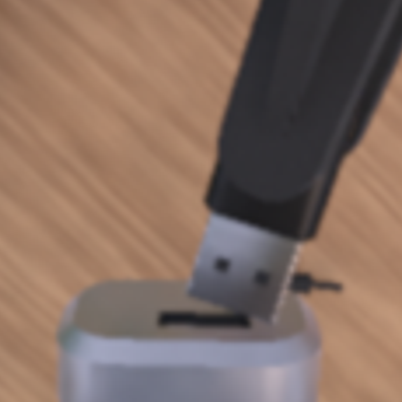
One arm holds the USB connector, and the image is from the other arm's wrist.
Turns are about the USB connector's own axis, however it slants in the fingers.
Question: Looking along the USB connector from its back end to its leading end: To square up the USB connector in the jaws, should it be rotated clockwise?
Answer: yes

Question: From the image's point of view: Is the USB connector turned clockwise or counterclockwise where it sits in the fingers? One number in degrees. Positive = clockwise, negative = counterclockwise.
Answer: -16
